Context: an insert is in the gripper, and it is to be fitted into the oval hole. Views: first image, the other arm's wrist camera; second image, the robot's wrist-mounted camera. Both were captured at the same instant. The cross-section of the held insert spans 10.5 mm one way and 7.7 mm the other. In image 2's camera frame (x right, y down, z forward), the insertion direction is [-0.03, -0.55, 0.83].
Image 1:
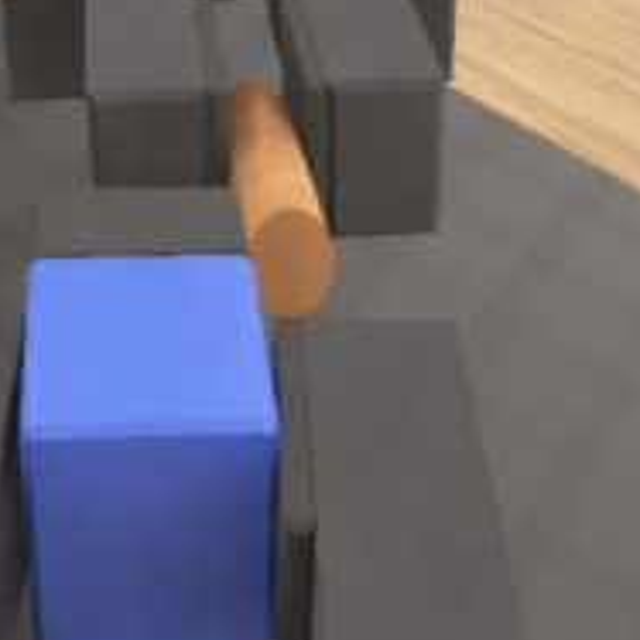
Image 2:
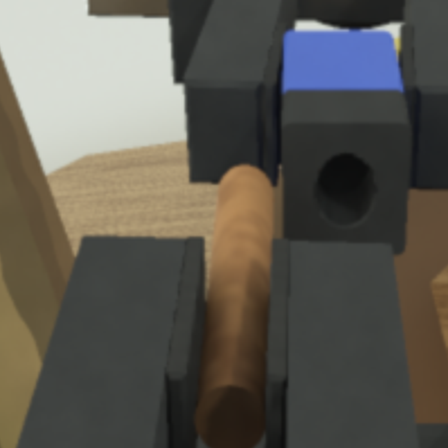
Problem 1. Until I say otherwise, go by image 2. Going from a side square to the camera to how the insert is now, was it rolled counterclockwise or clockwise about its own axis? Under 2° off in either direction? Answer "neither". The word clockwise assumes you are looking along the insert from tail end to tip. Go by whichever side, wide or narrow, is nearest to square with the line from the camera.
Counterclockwise
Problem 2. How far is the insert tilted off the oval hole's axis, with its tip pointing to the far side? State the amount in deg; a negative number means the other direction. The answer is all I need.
-6.5
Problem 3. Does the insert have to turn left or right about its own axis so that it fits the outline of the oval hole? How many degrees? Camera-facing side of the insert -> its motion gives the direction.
Left, 1.4°
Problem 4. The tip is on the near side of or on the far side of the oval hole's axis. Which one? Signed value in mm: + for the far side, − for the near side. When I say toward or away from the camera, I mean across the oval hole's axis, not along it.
-0.8
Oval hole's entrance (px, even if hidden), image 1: (139, 296)
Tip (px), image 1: (291, 263)
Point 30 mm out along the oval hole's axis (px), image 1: (131, 155)
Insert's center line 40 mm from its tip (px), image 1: (256, 134)
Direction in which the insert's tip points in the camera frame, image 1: [0.09, 0.45, -0.89]
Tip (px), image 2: (245, 198)
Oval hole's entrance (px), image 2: (345, 191)
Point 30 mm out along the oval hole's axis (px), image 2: (353, 306)
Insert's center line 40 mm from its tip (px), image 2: (232, 401)
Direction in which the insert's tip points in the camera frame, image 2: [-0.02, -0.64, 0.76]
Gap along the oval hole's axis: 3.9 mm
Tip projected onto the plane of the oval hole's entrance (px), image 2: (246, 186)
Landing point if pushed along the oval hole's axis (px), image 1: (295, 283)
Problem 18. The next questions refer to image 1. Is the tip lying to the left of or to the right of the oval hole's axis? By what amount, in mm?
Right, 13.7 mm
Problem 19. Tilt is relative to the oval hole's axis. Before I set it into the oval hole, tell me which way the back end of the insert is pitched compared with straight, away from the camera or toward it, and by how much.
Away from the camera by 6.5°
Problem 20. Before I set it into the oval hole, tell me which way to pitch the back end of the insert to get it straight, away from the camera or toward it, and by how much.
Toward the camera by 6.5°
